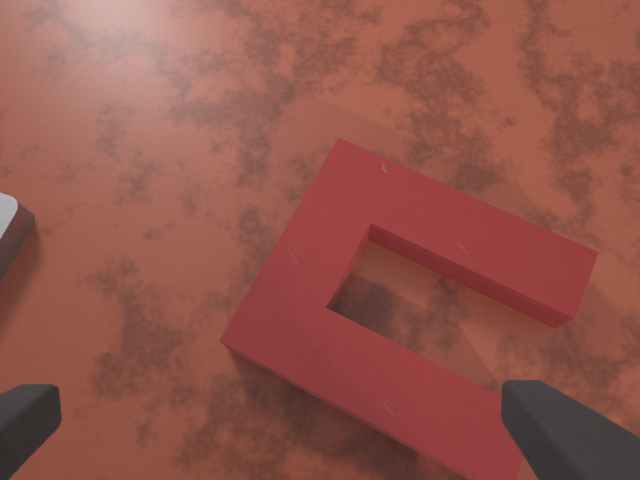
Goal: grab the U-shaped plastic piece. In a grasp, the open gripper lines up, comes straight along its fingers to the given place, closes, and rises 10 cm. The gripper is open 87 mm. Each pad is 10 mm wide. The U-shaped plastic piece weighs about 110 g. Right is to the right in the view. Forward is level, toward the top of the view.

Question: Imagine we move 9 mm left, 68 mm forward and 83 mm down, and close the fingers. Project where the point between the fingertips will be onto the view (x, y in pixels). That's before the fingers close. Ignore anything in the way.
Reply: (280, 235)

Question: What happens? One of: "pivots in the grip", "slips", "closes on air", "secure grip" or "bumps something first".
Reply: bumps something first
